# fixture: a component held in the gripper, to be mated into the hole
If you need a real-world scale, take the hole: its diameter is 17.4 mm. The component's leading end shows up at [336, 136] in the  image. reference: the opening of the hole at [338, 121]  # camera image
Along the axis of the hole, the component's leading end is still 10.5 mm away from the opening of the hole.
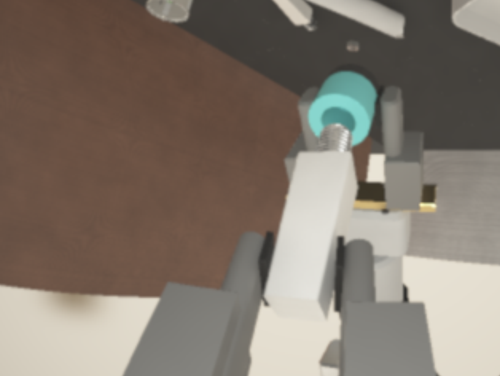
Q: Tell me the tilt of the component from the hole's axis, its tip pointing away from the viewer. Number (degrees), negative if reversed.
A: -2
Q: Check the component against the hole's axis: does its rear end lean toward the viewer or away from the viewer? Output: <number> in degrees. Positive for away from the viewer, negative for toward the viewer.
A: 2
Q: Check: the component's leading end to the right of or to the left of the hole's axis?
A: Right
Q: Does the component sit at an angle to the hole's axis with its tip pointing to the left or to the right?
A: Left
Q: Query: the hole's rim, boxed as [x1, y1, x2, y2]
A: [321, 106, 355, 136]
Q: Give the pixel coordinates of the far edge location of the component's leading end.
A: [332, 146]
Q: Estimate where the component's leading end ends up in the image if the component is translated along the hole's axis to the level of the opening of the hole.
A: [341, 124]
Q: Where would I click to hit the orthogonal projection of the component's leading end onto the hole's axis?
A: [333, 134]
